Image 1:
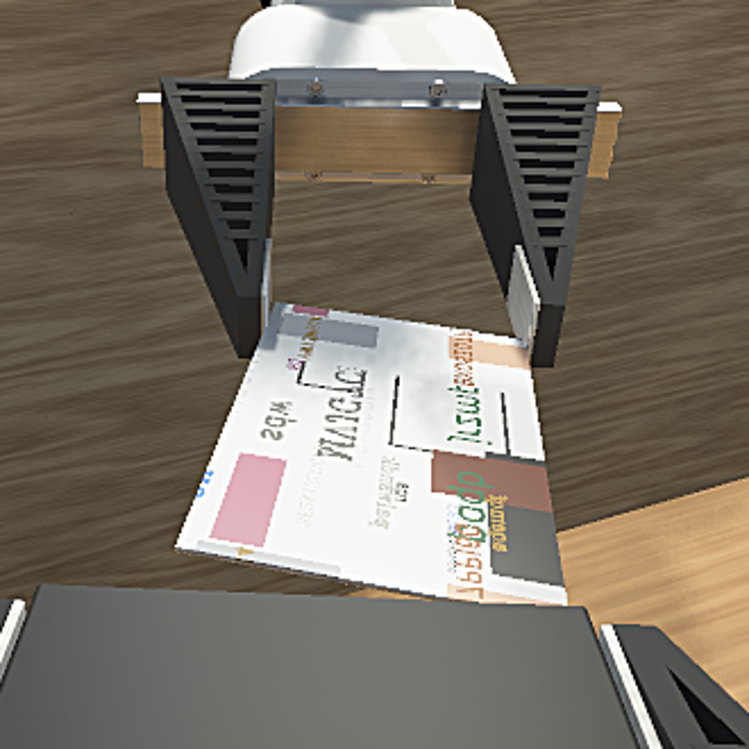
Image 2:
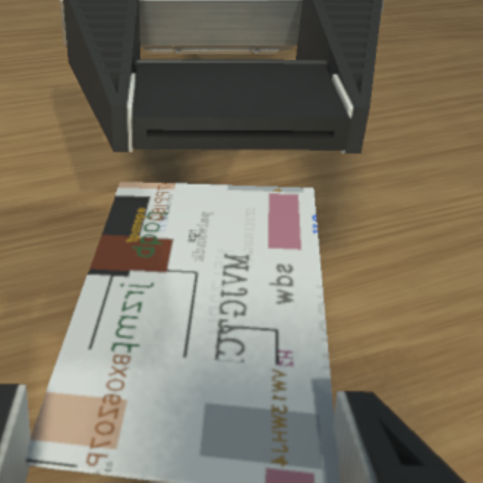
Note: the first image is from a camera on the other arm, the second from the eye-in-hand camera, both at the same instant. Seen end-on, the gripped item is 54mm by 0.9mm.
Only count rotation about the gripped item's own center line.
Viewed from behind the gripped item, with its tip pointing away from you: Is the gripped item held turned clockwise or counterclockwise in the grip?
counterclockwise
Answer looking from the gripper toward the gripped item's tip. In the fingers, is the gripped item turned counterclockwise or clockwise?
counterclockwise
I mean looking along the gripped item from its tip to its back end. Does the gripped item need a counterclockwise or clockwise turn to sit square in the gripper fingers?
counterclockwise
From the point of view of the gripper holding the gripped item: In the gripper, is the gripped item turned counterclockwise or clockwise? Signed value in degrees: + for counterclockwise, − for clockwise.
4
